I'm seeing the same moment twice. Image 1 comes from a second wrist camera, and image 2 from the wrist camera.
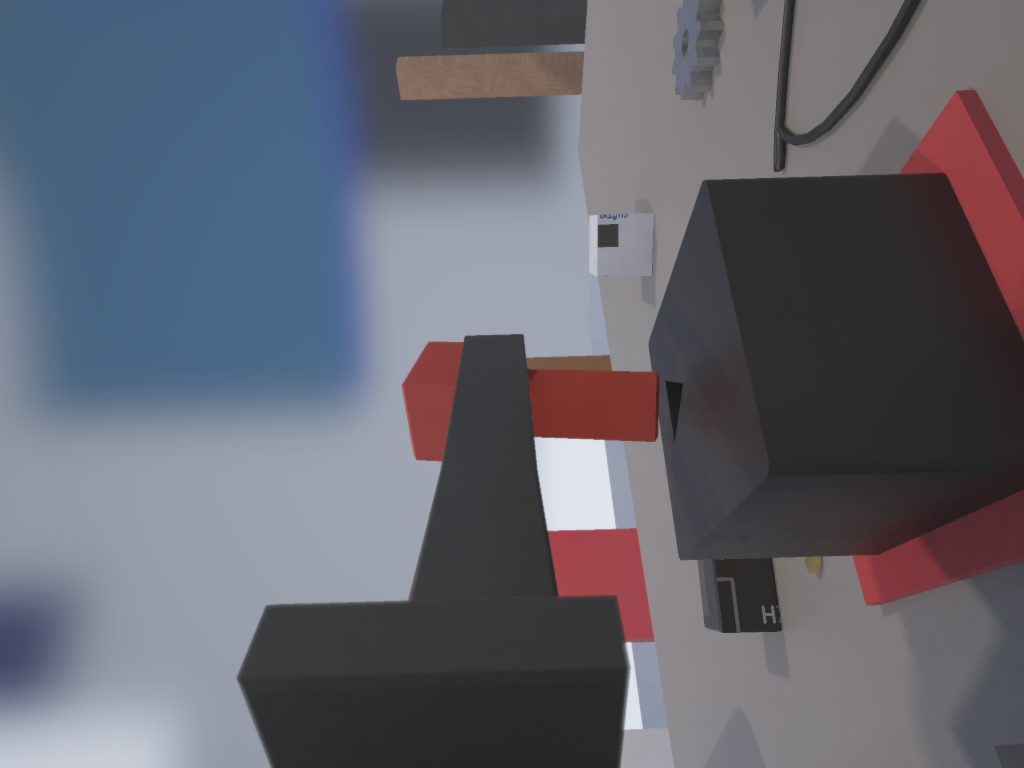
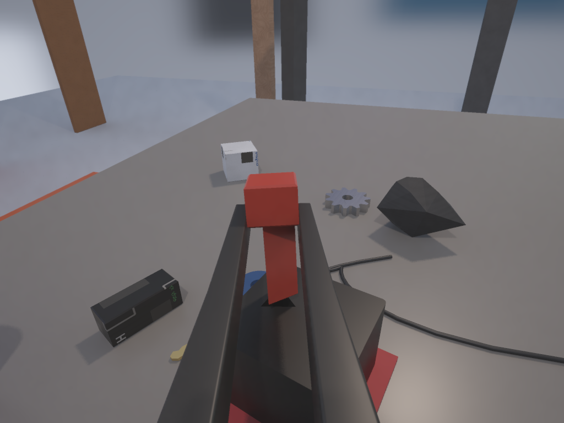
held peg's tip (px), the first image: x=657, y=406
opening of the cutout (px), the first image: x=674, y=402
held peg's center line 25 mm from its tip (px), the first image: x=560, y=403
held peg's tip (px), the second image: x=278, y=295
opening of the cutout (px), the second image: x=278, y=299
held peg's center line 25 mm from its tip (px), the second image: x=276, y=253
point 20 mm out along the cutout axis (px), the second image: x=277, y=270
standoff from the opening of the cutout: 5 mm
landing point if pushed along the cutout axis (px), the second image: x=279, y=301
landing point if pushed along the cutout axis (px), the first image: x=675, y=405
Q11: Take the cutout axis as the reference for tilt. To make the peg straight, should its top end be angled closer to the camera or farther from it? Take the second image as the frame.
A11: It should be angled closer to the camera.
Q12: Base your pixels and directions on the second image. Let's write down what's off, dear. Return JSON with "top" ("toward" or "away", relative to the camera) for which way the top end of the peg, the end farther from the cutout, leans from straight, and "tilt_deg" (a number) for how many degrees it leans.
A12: {"top": "away", "tilt_deg": 10}
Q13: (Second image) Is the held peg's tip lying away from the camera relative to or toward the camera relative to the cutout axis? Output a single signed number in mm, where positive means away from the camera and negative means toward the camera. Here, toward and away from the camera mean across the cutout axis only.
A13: -2
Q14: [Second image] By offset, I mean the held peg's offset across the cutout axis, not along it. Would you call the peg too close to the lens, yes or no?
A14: Yes
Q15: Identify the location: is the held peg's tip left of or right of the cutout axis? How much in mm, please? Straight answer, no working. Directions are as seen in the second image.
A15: 0 mm
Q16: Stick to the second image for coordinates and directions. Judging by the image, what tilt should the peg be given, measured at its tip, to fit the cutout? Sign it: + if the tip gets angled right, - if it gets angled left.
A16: -2°
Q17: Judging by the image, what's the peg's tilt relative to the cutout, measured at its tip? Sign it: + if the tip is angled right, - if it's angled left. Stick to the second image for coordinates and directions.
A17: 2°
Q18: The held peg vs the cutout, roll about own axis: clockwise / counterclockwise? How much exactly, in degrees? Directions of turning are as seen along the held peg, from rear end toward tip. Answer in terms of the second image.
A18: counterclockwise, 33°
